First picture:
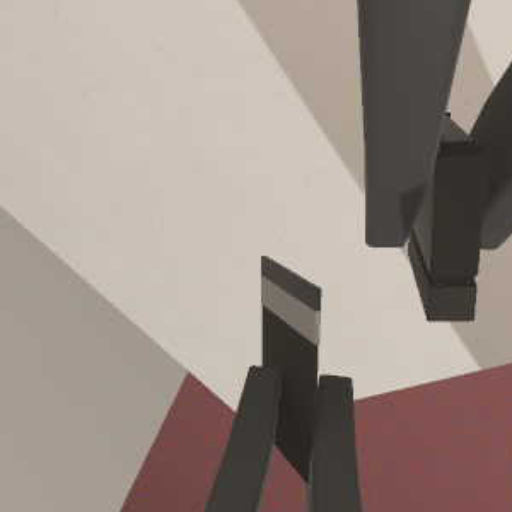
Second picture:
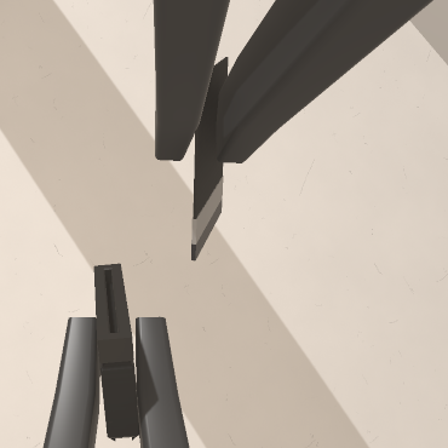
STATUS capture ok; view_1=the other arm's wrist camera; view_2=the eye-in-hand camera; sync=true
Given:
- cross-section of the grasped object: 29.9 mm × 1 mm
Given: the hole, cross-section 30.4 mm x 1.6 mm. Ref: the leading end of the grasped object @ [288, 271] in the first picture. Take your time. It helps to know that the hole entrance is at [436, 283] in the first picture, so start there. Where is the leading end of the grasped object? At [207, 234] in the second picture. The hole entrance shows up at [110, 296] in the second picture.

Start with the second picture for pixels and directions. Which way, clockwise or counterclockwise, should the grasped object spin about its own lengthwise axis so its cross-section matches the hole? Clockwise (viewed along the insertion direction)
counterclockwise

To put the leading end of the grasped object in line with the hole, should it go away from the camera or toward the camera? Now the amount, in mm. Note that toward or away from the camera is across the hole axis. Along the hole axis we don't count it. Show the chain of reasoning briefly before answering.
The second picture: leading end at [207, 234], hole at [110, 296]
The first picture: leading end at [288, 271], hole at [436, 283]
Let g be the gap along the axis, d the offset away from the second picture's camera, and s the offset to the right in the second picture
s ≈ 22.5 mm
In the second picture it looks 13.0 mm out along the axis: 0.9 g + 0.44 d - 0.05 s = 13.0
In the first picture it looks -1.6 mm out along the axis: 0.95 g - 0.29 d + 0.07 s = -1.6
Solving: g = 4.0 mm, d = 24.0 mm
Answer: toward, 24.0 mm

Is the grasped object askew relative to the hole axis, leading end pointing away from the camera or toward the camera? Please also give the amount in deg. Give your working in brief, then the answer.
Leading end at [207, 234]
30 mm back along its center line: [212, 109]
If it were straight, that would be at [205, 108]
The difference has a component of 1.6 px toward the camera
At about 0.76 px/mm, that's 1.6 / 0.76 = 2.1 mm
Its rear end leans asin(2.1 / 30) = 4° that way, so its leading end points away from the camera
Answer: away, 4 deg

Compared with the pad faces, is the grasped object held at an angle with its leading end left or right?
right

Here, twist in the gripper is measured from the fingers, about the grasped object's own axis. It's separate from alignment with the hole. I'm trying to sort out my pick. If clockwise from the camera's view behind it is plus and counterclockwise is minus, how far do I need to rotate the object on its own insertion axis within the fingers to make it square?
-23°

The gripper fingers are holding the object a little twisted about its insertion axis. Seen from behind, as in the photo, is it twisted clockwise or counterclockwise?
Clockwise
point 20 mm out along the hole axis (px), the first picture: [430, 395]
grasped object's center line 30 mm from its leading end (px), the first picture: [286, 416]
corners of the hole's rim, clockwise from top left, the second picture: [104, 268], [110, 268], [118, 331], [109, 332]
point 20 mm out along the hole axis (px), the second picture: [102, 206]
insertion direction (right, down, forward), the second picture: [0.10, 0.92, 0.38]
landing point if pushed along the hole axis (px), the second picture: [208, 249]
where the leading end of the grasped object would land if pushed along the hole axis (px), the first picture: [288, 250]
